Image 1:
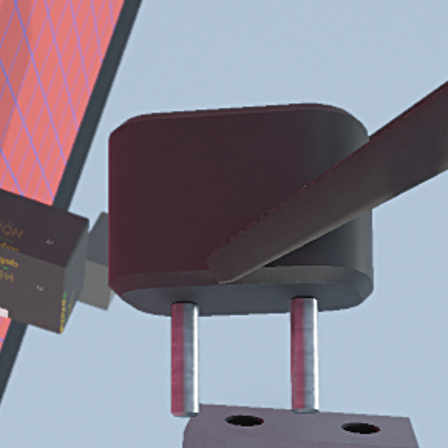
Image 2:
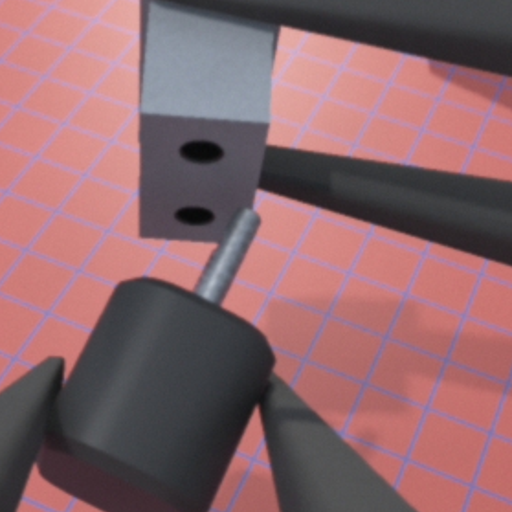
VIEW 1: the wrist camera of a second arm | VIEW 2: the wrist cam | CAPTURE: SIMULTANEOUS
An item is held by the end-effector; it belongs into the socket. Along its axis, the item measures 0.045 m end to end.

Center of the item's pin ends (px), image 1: (244,414)
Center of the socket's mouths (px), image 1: (302,424)
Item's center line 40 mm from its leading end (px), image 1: (242,164)
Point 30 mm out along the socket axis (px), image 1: (314,238)
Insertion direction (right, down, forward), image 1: [-0.07, 0.96, 0.28]
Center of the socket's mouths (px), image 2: (197,185)
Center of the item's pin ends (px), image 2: (236,234)
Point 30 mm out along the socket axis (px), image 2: (186,375)
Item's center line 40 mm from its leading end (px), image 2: (123,466)
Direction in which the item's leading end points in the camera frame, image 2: [0.41, -0.84, 0.35]
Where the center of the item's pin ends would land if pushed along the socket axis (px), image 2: (237,218)
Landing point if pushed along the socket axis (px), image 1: (243,432)
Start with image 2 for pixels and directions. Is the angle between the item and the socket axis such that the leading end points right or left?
Right
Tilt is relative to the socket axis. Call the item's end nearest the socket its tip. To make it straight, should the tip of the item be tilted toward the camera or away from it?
The tip should be tilted 3.8° away from the camera.
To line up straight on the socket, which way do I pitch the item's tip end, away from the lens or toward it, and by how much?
Away from the lens, 3.8°
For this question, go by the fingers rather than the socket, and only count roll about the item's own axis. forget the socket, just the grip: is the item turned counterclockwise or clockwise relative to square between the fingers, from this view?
clockwise
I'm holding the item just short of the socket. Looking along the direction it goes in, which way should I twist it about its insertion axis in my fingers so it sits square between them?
Counterclockwise
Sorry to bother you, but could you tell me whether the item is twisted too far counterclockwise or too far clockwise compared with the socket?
Clockwise
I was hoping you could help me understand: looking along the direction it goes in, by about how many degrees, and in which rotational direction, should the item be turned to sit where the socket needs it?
8.3° counterclockwise
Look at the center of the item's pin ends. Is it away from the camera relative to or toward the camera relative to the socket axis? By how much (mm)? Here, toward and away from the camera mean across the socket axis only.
Away, 9 mm
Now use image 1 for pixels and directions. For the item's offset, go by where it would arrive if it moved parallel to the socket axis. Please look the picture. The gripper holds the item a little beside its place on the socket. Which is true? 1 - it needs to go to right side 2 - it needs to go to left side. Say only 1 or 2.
1
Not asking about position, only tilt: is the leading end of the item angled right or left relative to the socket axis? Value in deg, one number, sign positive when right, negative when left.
3.8
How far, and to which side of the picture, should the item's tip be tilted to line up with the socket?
3.8° to the left
